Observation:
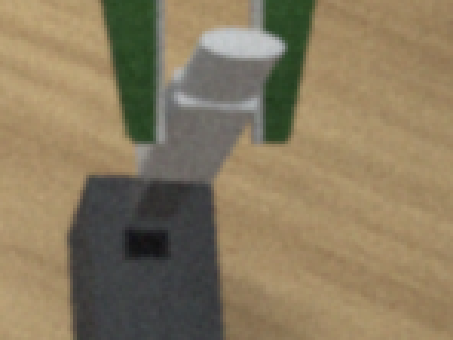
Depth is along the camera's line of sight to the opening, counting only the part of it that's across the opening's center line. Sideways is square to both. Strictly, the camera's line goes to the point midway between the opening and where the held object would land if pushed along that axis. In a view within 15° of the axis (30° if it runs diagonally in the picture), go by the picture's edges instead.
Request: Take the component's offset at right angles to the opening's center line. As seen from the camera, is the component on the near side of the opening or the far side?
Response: far
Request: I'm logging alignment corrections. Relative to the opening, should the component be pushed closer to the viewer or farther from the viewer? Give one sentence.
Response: It should be pushed closer to the viewer.
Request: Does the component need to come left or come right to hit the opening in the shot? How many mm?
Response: Right, 1.7 mm
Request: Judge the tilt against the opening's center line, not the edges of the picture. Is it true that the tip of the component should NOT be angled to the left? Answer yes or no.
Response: yes
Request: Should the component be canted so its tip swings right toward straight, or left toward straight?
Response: Right
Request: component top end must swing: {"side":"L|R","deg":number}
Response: {"side":"L","deg":5}
